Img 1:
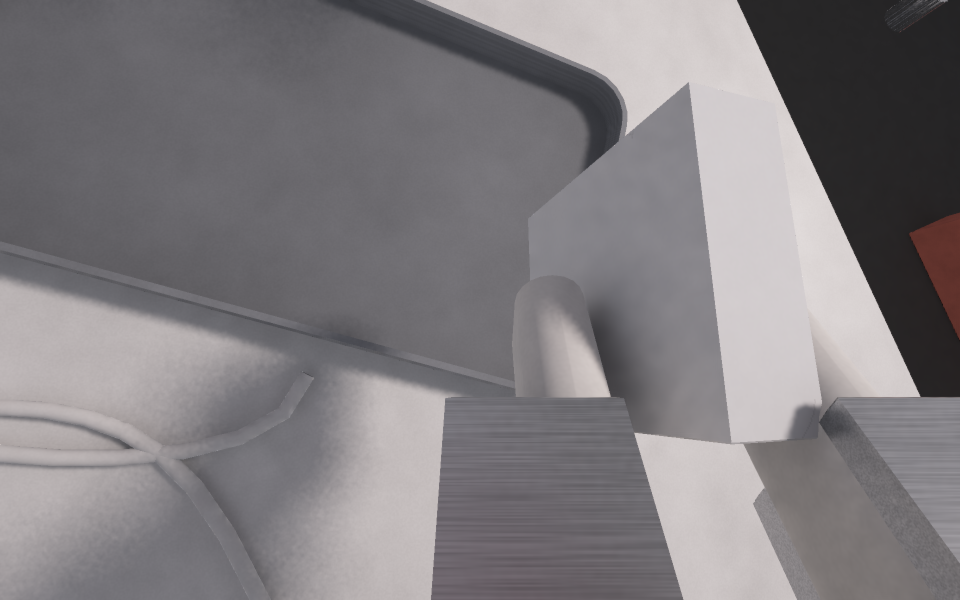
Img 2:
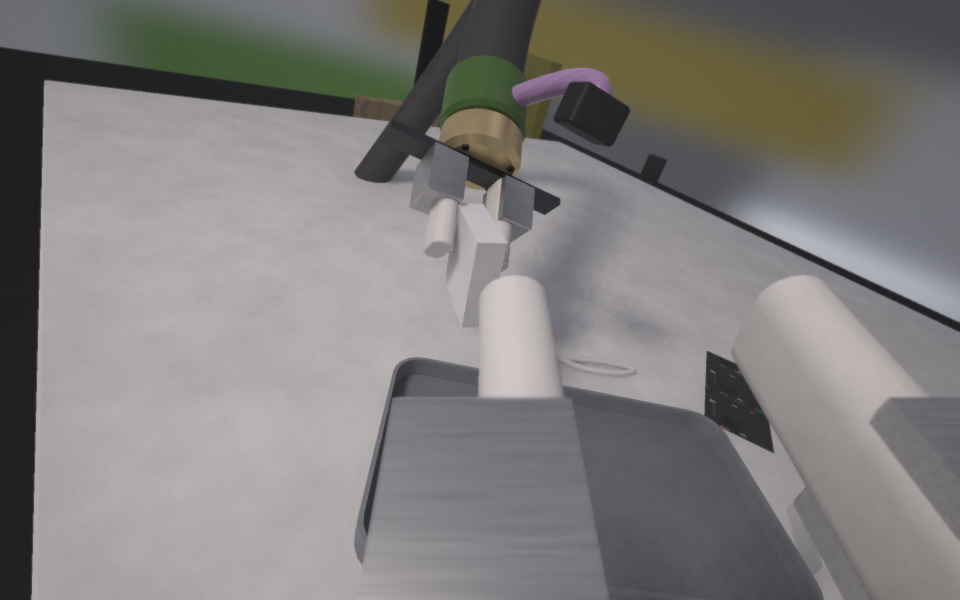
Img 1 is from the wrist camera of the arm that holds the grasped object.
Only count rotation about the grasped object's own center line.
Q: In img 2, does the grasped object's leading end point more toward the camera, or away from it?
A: toward
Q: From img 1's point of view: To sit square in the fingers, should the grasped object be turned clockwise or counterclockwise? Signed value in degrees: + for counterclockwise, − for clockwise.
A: 18.8
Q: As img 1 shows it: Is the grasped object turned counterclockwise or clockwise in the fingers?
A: clockwise
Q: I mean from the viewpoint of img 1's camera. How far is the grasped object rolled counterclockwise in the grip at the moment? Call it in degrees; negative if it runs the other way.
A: -18.8
